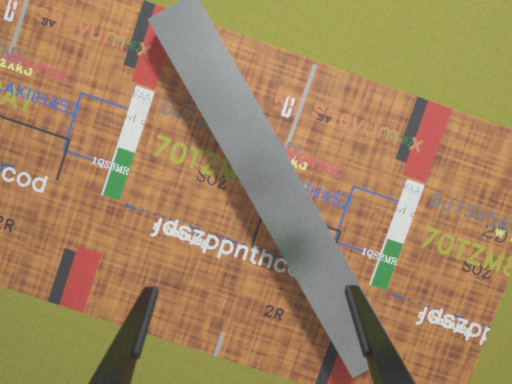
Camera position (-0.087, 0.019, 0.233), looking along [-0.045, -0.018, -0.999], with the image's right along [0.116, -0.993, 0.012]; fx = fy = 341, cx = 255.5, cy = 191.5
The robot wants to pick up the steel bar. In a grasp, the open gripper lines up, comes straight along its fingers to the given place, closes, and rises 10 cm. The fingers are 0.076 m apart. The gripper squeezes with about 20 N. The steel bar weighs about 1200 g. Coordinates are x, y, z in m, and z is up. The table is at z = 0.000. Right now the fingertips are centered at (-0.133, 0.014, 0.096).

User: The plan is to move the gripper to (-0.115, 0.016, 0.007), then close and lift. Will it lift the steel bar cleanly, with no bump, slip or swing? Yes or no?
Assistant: No

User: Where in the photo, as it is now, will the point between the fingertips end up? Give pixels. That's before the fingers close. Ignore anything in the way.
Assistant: (251, 219)
